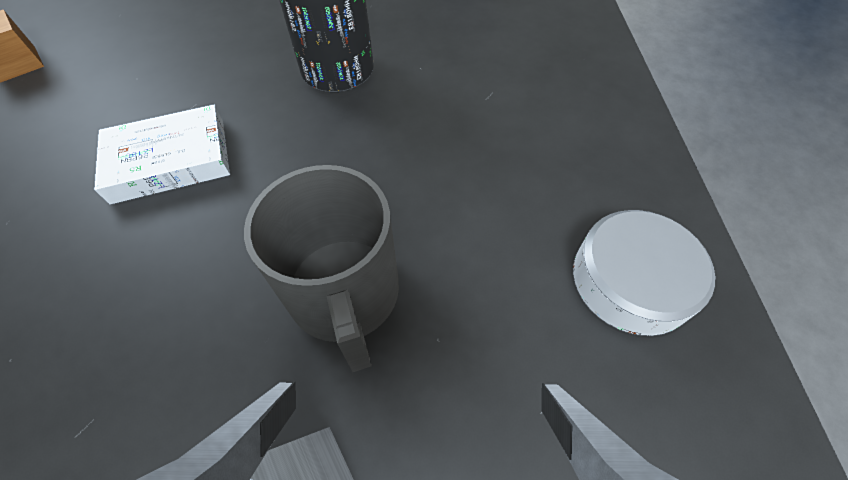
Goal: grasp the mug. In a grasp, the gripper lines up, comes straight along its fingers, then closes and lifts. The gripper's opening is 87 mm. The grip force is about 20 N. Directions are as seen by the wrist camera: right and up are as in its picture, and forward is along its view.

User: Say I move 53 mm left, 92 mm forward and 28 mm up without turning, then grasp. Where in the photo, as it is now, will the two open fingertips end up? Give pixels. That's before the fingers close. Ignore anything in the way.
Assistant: (248, 288) and (402, 288)

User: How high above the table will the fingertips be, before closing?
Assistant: 68 mm

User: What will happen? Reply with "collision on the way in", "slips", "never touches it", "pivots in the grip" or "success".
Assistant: success
